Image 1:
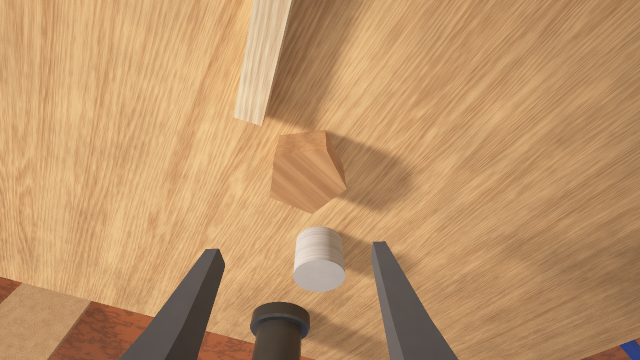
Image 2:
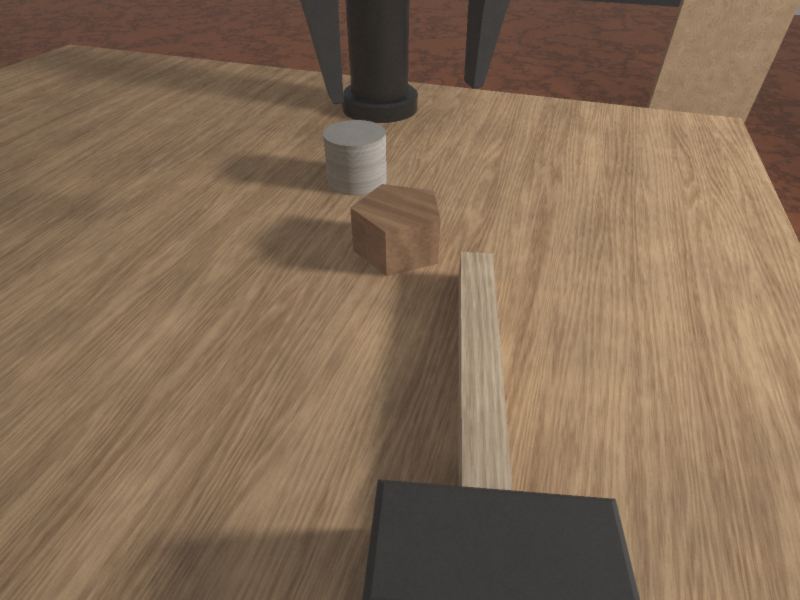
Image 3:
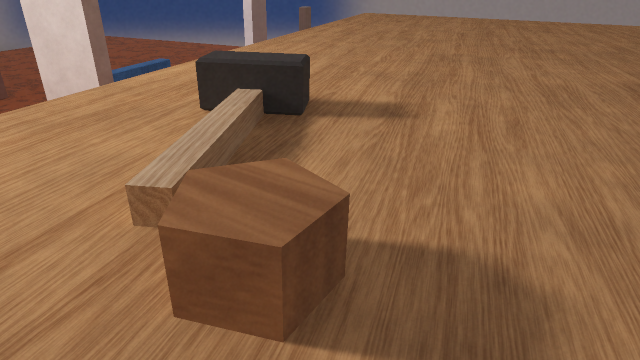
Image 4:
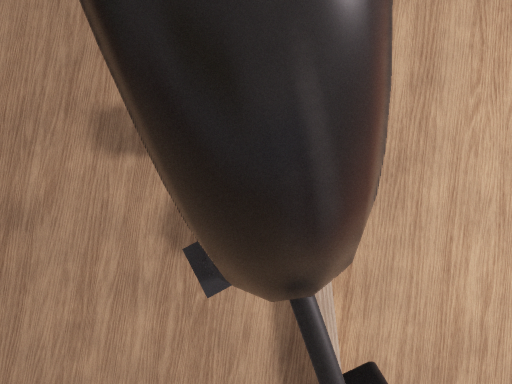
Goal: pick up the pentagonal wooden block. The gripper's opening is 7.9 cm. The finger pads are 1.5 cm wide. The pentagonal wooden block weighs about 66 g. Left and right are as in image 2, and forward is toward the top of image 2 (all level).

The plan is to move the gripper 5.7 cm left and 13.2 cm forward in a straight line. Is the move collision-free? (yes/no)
yes
